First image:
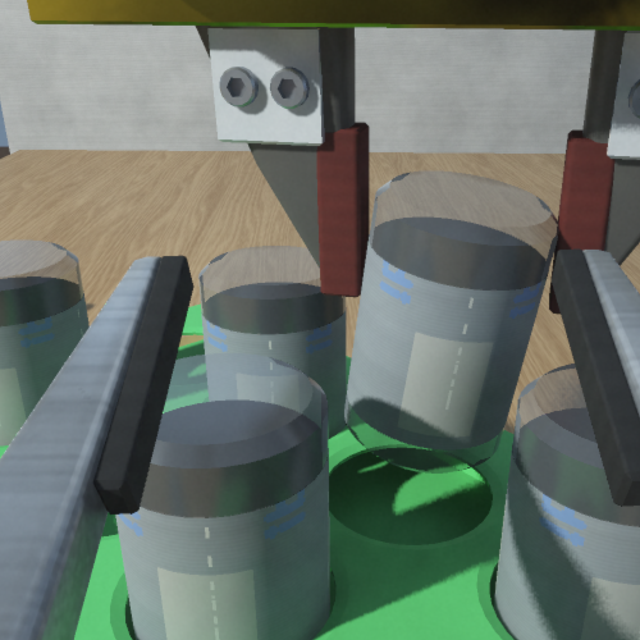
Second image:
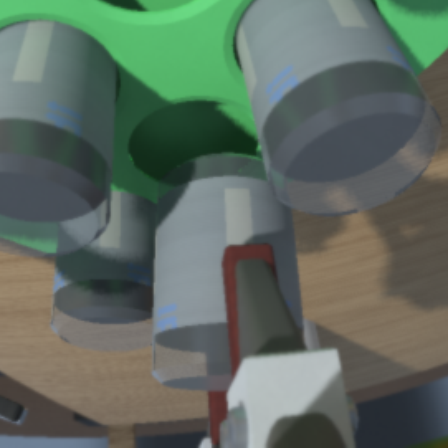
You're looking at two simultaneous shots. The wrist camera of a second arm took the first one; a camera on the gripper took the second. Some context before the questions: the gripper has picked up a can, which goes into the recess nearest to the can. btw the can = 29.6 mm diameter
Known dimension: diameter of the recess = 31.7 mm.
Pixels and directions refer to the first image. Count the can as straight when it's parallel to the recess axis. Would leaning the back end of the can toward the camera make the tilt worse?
Yes

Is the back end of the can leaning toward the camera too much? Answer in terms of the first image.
Yes

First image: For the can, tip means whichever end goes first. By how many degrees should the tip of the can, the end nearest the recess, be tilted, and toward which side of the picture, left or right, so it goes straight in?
7° to the right

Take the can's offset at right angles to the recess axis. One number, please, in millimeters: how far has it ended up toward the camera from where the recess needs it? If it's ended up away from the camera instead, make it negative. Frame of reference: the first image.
-5.5 mm

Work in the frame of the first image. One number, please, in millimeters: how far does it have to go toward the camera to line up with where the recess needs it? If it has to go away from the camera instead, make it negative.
+5.5 mm

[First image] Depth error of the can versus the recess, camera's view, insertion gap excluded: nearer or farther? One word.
farther

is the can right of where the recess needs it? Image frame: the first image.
yes
